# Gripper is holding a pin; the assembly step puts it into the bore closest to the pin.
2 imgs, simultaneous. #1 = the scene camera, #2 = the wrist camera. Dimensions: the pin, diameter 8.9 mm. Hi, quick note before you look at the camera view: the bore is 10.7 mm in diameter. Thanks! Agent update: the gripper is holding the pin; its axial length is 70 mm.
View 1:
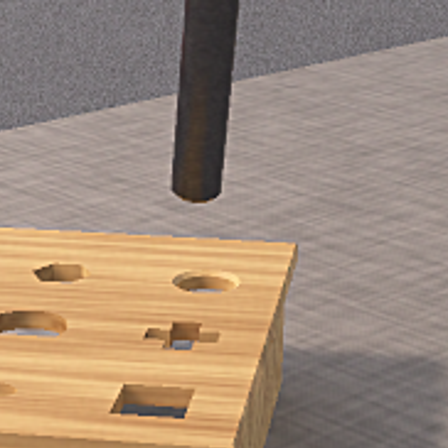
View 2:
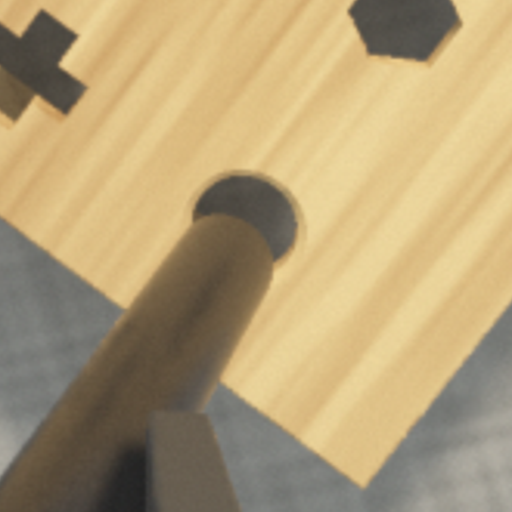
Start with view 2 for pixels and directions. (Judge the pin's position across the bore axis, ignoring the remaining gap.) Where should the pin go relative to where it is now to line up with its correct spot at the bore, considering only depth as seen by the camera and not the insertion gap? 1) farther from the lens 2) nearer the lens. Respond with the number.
1
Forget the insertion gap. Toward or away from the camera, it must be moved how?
Away from the camera
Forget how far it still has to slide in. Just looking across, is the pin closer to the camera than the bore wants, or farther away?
closer
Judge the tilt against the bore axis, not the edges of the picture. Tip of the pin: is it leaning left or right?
Right.
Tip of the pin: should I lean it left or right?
Left.
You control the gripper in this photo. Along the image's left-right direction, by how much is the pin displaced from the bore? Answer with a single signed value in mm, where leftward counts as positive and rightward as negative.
+1.4 mm
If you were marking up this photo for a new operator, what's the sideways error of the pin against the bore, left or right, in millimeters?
Left, 1.4 mm
